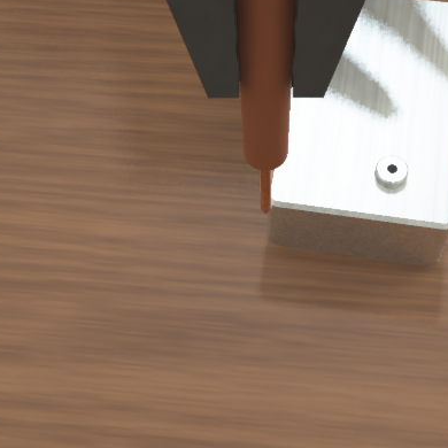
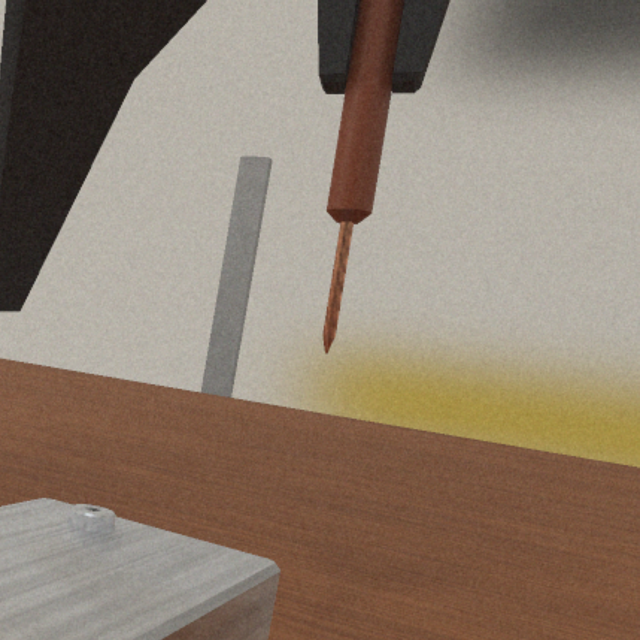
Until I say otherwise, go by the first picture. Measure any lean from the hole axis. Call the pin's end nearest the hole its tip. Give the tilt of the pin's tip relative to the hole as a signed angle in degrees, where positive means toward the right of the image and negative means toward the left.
-2°

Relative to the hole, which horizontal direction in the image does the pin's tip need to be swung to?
Right

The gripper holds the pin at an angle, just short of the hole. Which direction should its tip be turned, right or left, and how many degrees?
Right, 2 degrees

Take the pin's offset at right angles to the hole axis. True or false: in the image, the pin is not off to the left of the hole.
False

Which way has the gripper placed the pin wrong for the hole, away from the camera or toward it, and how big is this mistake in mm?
Toward the camera, 30.7 mm.

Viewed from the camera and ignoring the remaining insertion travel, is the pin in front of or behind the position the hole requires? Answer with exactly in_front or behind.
in_front
